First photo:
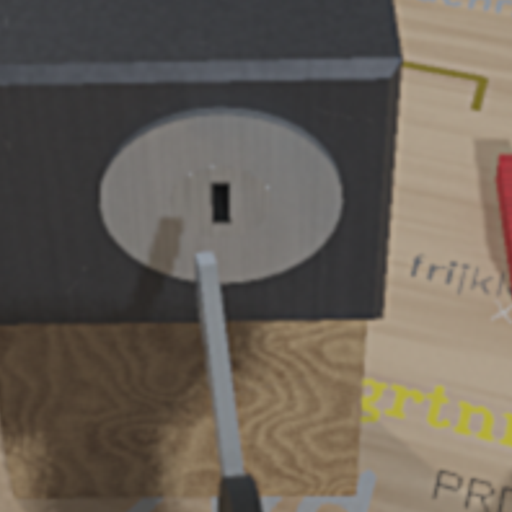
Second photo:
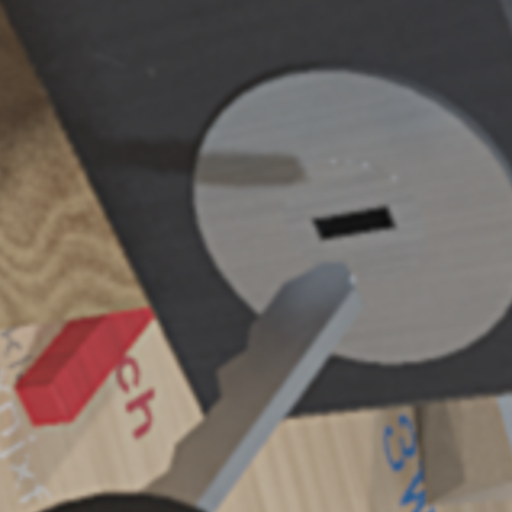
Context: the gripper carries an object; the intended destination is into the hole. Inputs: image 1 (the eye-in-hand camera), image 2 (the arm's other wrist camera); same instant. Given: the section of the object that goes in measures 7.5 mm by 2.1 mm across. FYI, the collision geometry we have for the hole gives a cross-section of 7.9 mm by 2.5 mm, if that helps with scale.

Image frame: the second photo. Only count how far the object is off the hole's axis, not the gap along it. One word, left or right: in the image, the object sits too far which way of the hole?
right
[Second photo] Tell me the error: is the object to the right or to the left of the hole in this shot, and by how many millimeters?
To the right, 1 millimeter
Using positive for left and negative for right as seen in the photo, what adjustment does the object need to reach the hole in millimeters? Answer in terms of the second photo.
+1 mm
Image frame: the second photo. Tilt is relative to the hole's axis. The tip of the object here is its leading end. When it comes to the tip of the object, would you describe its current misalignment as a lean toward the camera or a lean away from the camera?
Toward
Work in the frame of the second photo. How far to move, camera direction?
4 mm away from the camera.
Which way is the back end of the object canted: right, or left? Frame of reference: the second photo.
It's canted left.
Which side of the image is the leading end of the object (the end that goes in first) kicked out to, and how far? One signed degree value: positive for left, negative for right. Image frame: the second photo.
-4.8°
